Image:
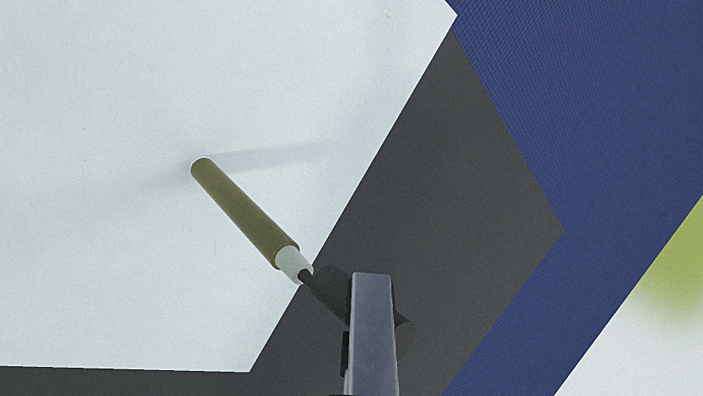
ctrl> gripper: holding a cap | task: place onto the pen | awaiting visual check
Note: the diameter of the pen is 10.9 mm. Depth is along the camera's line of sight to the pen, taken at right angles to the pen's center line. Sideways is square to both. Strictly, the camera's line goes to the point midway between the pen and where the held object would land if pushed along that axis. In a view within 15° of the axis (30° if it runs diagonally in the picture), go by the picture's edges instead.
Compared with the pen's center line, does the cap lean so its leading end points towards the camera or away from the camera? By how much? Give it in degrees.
3 deg away
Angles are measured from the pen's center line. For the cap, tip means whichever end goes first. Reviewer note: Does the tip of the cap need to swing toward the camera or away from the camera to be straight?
The tip needs to swing 3° toward the camera.
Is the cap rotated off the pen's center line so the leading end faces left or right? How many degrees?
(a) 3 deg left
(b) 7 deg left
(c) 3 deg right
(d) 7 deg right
a
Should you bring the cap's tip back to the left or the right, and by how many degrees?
The right, 3°
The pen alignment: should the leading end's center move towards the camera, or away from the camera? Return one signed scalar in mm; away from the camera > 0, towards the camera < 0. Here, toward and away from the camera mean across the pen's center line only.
6
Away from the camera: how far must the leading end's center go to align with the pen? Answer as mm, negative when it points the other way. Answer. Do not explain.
6
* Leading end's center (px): [326, 281]
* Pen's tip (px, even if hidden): [315, 287]
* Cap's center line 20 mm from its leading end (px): [359, 308]
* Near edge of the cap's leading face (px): [316, 271]
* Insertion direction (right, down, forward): [-0.59, -0.43, 0.69]
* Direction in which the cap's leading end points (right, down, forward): [-0.60, -0.35, 0.72]
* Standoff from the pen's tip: 7 mm
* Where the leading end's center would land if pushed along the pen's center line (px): [317, 271]
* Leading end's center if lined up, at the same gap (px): [324, 296]
